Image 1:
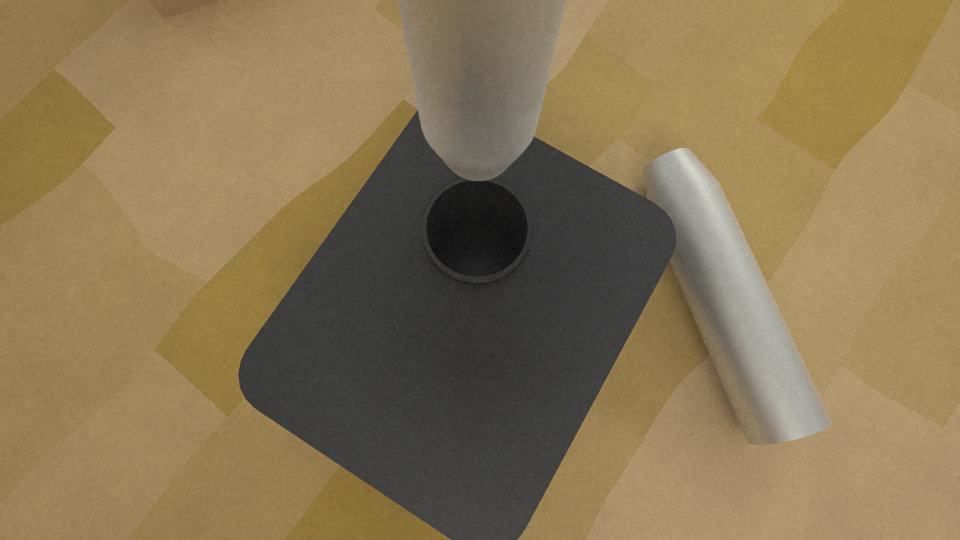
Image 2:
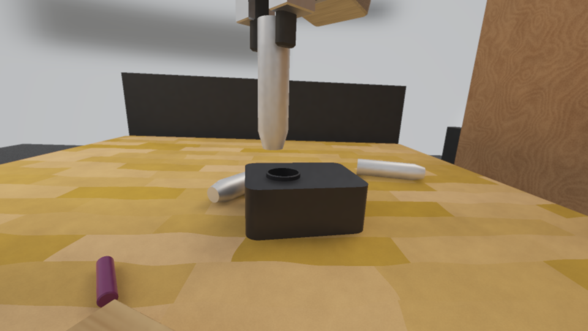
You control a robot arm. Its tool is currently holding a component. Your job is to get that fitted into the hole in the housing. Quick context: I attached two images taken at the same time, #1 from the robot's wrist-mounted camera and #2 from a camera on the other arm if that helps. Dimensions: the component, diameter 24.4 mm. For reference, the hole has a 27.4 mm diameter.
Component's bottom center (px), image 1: [478, 148]
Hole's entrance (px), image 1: [477, 227]
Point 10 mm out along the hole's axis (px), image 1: [477, 214]
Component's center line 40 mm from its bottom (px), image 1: [481, 29]
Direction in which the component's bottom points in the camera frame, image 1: [-0.01, 0.24, 0.97]
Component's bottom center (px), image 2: [272, 148]
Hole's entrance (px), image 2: [283, 171]
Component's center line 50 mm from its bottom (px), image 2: [273, 85]
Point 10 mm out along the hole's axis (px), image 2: [283, 161]
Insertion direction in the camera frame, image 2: [-0.04, 0.97, 0.25]
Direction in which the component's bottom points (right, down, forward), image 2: [-0.04, 0.97, 0.26]
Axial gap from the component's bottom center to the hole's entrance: 0.022 m
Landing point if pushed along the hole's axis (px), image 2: [272, 174]
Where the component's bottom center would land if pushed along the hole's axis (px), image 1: [477, 186]
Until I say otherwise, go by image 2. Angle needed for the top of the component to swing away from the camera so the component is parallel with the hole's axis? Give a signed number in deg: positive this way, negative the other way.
0
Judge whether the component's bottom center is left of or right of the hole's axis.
Left
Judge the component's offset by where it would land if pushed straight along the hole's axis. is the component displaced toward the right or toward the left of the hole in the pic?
toward the left
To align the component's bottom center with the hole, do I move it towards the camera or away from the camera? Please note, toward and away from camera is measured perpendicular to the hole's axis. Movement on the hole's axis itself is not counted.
Away
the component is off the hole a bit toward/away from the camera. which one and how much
toward, 7 mm
